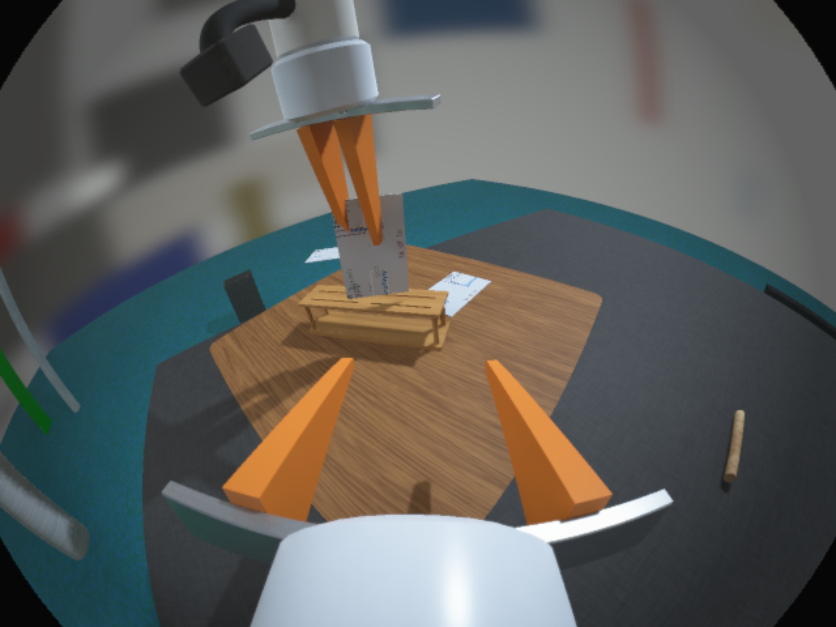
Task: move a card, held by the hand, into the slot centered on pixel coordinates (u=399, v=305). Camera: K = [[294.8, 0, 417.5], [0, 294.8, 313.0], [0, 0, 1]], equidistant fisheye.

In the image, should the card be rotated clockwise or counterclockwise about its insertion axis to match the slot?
clockwise

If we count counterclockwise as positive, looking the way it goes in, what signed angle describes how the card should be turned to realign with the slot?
-25.9°

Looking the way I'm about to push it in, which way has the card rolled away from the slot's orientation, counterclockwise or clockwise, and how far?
Counterclockwise, 25.9°.

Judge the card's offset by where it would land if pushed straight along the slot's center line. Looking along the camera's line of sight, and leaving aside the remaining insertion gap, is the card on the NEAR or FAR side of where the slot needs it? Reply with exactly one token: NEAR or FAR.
FAR

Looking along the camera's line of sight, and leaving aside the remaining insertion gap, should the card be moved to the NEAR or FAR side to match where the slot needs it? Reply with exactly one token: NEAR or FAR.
NEAR

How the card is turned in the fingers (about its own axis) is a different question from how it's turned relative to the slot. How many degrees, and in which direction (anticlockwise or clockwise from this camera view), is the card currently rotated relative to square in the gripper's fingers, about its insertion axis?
25.9°, anticlockwise

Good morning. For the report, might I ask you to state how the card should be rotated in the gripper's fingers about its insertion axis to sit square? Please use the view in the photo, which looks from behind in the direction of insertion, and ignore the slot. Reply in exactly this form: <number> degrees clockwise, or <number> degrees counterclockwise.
25.9 degrees clockwise

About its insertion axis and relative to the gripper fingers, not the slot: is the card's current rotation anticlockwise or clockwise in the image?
anticlockwise

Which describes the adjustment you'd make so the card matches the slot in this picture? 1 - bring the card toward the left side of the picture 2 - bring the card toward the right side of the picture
2

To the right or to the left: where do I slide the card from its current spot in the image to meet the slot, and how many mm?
To the right, 16.7 mm

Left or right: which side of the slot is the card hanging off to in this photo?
left

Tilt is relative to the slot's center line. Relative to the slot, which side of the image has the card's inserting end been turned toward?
Left

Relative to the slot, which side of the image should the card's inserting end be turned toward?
Right
